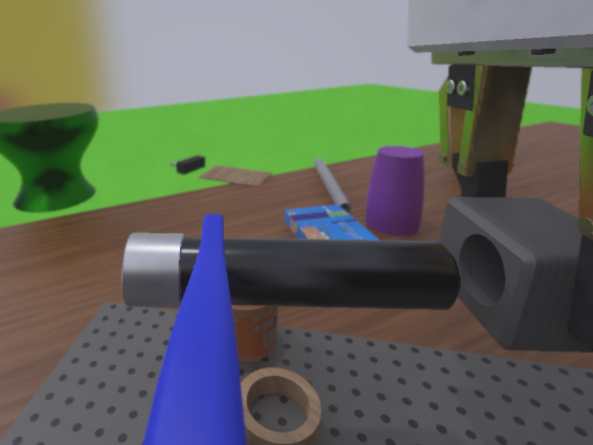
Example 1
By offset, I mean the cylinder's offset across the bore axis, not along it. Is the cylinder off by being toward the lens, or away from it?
Away from the lens, 1.7 mm.
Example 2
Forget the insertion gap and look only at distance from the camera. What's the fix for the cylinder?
Move it toward the camera.
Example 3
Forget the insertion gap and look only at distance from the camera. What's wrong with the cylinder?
Too far from the camera.
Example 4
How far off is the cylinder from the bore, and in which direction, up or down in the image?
2.2 mm down
